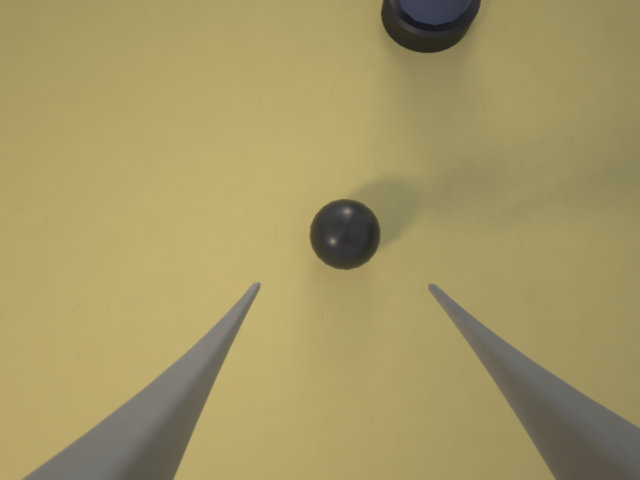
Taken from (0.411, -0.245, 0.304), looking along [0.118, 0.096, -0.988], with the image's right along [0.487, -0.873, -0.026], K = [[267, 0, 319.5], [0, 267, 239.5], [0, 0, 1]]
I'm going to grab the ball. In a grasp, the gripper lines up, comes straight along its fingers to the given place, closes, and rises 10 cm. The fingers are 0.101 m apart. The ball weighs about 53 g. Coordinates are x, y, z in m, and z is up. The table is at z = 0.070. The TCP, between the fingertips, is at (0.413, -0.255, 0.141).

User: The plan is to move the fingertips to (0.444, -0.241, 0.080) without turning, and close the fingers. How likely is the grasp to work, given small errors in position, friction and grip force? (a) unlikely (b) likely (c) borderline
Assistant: c

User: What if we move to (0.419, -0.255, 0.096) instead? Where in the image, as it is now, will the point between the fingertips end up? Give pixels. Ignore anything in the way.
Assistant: (343, 278)

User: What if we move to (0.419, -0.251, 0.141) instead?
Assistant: (341, 274)

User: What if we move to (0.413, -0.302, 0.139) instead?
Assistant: (412, 324)

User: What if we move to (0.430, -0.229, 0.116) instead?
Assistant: (320, 246)

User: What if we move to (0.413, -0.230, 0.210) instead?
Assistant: (293, 255)

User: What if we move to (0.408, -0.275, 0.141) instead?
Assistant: (368, 311)
